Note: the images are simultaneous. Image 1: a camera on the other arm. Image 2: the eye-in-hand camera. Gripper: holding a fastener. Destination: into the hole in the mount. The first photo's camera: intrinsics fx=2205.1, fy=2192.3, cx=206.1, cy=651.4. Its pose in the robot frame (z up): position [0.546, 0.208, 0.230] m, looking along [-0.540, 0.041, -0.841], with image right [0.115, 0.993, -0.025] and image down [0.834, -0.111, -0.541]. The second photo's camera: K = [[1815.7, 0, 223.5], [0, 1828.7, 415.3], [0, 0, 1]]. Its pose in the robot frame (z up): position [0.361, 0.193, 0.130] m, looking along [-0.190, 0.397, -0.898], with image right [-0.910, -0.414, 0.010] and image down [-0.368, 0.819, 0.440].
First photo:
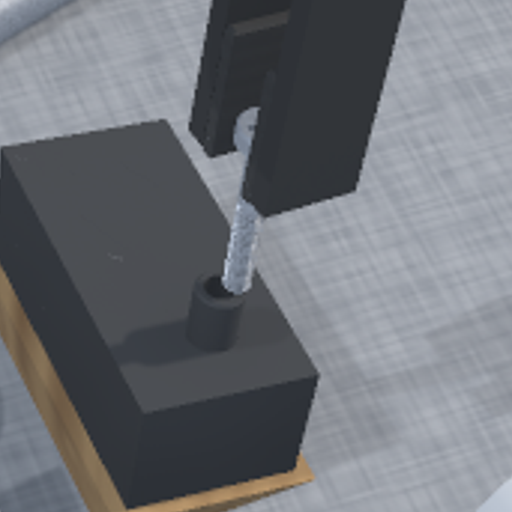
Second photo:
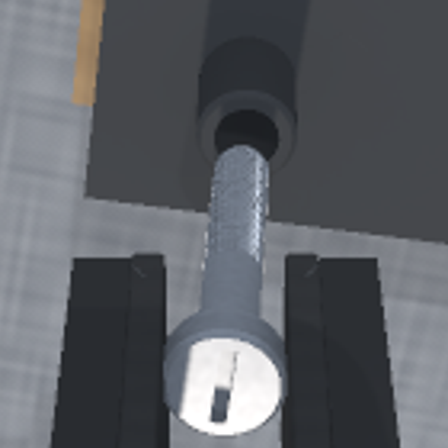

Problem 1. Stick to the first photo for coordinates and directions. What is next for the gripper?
Tilt the fastener's rear end 3° away from the camera, pivoting on its tip. Shift the fastener 2.0 mm left and 1.2 mm towards the camera. Then guide it straight in.
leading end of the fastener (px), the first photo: [236, 283]
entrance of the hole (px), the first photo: [220, 287]
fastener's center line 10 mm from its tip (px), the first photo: [246, 231]
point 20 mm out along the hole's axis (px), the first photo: [243, 175]
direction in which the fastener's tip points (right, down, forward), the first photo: [-0.12, 0.56, 0.82]
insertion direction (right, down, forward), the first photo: [-0.14, 0.59, 0.79]
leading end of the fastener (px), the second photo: [241, 169]
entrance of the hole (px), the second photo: [246, 139]
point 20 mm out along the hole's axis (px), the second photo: [244, 289]
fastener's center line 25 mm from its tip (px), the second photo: [226, 353]
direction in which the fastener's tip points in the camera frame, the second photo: [0.05, -0.56, 0.83]
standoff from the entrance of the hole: 0.2 mm
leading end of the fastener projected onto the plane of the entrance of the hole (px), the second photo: [241, 167]
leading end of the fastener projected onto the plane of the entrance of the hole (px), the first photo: [236, 284]
